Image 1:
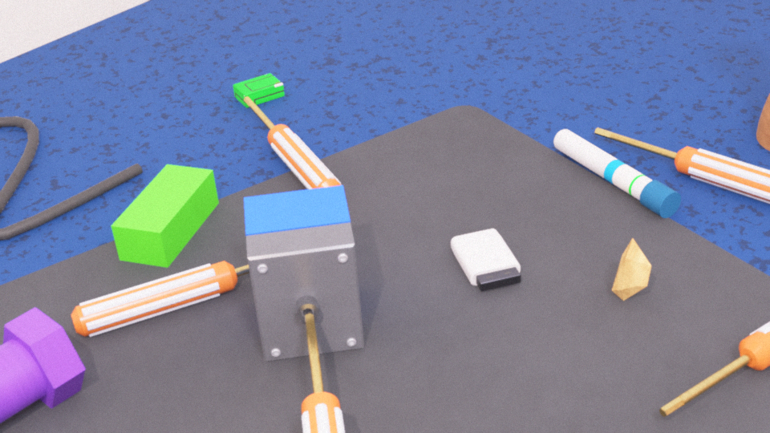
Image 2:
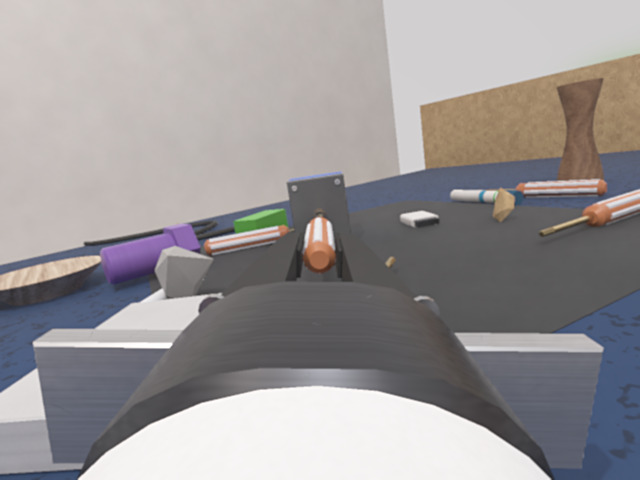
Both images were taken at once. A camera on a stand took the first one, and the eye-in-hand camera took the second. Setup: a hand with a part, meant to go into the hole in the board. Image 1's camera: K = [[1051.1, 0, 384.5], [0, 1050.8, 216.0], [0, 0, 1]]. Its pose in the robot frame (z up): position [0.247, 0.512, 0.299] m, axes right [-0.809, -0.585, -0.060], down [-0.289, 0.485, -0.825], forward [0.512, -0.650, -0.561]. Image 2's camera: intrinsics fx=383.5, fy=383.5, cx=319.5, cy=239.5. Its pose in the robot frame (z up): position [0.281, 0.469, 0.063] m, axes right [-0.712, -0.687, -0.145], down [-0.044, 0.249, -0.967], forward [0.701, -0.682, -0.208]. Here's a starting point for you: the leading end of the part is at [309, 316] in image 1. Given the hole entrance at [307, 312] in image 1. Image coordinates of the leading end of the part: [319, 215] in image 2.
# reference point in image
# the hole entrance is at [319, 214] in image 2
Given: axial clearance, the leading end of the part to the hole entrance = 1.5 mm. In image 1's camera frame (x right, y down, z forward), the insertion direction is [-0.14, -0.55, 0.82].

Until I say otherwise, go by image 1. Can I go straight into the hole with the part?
Not yet. Turn the part 9° counterclockwise, as seen from its back end. Shift the part 0.9 mm to the near side. Then slide it straight in.
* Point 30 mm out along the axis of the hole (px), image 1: [313, 360]
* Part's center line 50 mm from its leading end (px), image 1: [319, 399]
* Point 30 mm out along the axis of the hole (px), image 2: [319, 220]
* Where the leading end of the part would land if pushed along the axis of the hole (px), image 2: [319, 215]
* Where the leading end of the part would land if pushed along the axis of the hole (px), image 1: [308, 314]
